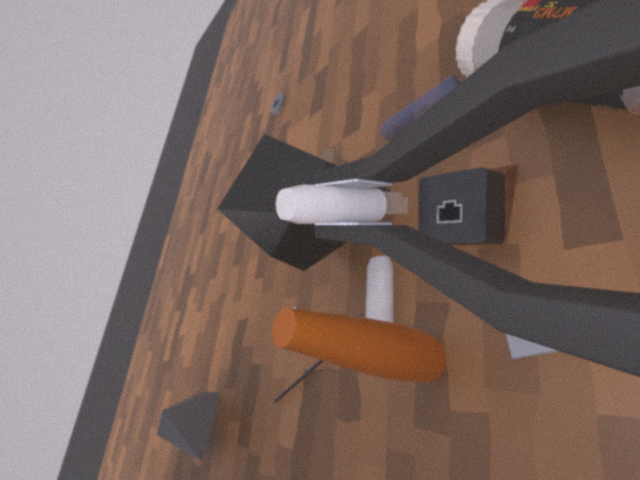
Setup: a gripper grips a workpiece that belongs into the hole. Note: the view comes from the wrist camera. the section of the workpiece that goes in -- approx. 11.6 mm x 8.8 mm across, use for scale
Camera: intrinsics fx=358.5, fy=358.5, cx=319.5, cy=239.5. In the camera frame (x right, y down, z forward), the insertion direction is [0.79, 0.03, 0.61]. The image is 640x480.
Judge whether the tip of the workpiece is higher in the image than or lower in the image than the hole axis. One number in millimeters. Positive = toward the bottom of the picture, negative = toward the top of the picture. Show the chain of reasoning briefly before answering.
Tip at x=397, y=205, hole at x=449, y=213
Gap along the axis ≈ 40.0 mm
Pushed straight in, it lands at x=451, y=212
Its miss has a component of 1.3 px toward the top of the picture
Scale that way ≈ 2.04 px/mm
Offset = 1.3 / 2.04 = 0.6 mm
Final answer: -0.6
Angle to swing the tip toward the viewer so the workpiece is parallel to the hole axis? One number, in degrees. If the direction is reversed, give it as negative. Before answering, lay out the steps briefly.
If it were straight, the workpiece would be seen about 41° from end-on
It's seen about 42° from end-on
Its tail end leans 42 - 41 = 1° away from the viewer, so its tip points toward the viewer
Final answer: -1
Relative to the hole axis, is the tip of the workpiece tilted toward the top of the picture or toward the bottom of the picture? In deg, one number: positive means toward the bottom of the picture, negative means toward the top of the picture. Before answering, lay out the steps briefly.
Tip at x=397, y=205
50 mm back along its center line: x=298, y=204
If it were straight, that would be at x=300, y=193
The difference has a component of 11.1 px toward the bottom of the picture
At about 2.95 px/mm, that's 11.1 / 2.95 = 3.8 mm
Its tail end leans asin(3.8 / 50) = 4° that way, so its tip points toward the top of the picture
Final answer: -4
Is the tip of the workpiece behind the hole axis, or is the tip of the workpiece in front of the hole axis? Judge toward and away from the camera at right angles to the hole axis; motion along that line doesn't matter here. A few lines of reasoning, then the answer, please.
Tip at x=397, y=205, hole at x=449, y=213
Gap along the axis ≈ 40.0 mm
Pushed straight in, it lands at x=451, y=212
Its miss has a component of 1.6 px toward the viewer
Scale that way ≈ 1.8 px/mm
Offset = 1.6 / 1.8 = 0.9 mm
Final answer: In front
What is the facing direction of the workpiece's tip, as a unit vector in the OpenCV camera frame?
[0.81, -0.05, 0.59]
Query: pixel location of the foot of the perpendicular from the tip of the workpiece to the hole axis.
x=395, y=207
